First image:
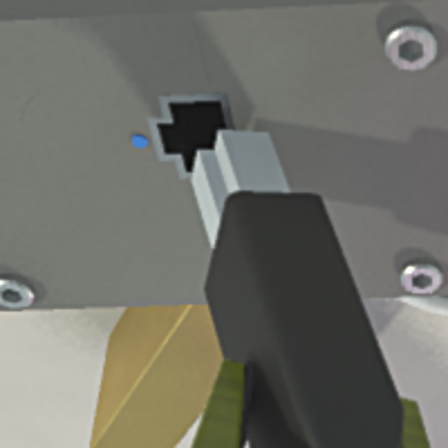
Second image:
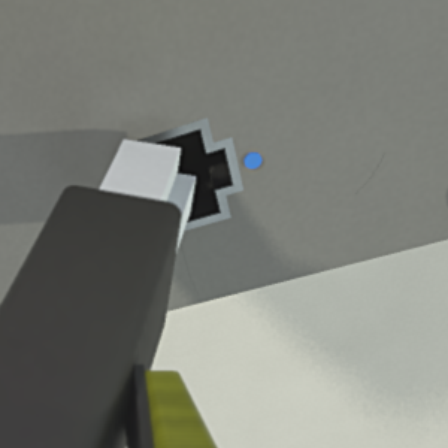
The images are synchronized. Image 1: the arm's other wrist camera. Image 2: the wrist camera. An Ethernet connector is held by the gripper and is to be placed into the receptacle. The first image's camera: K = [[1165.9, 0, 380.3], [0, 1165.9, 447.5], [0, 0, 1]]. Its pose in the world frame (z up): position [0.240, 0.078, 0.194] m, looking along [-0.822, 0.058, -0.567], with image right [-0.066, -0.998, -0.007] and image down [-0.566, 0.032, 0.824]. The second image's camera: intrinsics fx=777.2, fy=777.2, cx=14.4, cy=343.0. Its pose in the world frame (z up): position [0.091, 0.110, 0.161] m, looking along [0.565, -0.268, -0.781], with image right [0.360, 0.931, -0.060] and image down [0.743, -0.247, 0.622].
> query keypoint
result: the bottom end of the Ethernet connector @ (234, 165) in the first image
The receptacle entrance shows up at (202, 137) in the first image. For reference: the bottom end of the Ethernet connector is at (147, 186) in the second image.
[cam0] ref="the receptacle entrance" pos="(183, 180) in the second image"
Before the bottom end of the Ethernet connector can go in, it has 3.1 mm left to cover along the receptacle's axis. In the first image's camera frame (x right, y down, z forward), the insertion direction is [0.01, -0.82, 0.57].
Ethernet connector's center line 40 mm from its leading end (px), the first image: (311, 394)
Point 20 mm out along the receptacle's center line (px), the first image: (187, 246)
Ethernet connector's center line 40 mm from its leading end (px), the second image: (45, 432)
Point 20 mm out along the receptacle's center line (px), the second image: (204, 269)
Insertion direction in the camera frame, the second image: [0.06, -0.62, 0.78]
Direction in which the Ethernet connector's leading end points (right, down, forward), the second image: [0.33, -0.66, 0.67]
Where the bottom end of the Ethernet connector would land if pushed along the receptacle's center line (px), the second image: (145, 174)
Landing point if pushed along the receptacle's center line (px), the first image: (236, 149)
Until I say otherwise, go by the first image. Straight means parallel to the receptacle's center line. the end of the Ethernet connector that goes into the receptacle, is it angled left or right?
left
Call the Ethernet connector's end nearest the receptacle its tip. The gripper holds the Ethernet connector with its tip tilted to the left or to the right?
The tip is tilted to the left.
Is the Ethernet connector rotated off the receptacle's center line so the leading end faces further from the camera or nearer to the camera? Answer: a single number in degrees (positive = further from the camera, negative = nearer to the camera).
+4
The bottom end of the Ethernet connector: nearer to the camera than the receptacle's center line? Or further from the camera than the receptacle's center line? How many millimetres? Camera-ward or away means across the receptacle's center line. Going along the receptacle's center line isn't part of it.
Further, 1 mm
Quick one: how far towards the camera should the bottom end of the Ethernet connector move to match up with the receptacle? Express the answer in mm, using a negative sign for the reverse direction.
+1
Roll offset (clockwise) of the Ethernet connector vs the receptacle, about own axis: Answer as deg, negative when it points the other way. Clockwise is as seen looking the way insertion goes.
+21
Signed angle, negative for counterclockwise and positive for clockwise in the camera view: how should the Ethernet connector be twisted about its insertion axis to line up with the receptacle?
-21°
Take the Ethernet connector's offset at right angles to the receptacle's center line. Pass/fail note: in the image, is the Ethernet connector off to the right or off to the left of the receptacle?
Off to the right
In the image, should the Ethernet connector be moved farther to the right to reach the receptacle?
No
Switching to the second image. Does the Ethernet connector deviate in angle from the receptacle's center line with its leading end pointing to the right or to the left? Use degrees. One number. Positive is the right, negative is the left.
+17
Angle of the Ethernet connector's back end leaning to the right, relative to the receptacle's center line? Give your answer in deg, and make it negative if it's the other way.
-17
